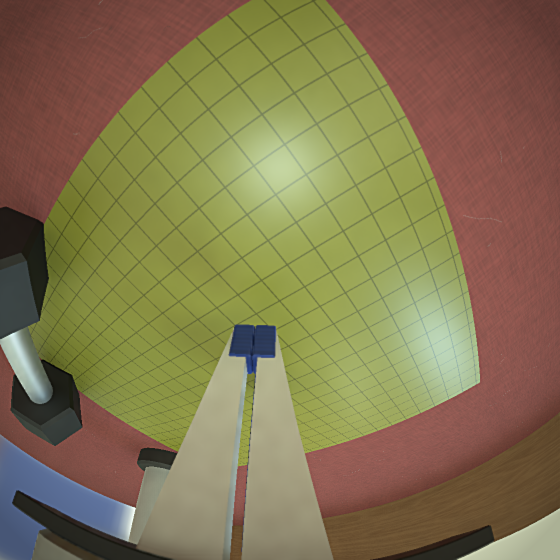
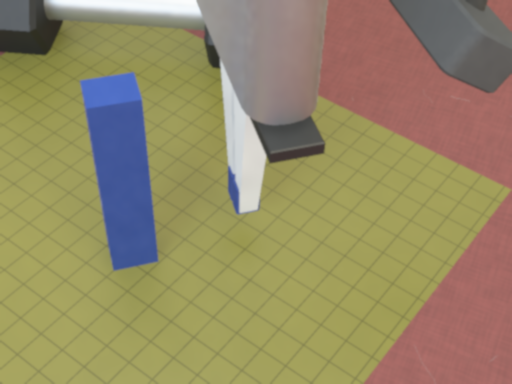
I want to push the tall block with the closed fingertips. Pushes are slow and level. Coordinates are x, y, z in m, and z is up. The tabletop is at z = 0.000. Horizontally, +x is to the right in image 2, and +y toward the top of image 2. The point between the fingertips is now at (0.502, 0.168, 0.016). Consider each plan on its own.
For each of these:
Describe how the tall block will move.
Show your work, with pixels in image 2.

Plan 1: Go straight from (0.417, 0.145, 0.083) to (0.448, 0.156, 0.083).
Center of mass: (122, 179)
Path: (40, 127) to (117, 111)
The push is 0.083 m up, and the edge of the base is 0.012 m past the center of mass.
Tipping takes table friction over about 0.1, and most tables have more.
Answer: It starts to tip over.

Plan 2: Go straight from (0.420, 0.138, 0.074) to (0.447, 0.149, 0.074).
Center of mass: (122, 179)
Path: (49, 154) to (117, 137)
The push is 0.074 m up, and the edge of the base is 0.011 m past the center of mass.
Tipping takes table friction over about 0.1, and most tables have more.
Answer: It starts to tip over.
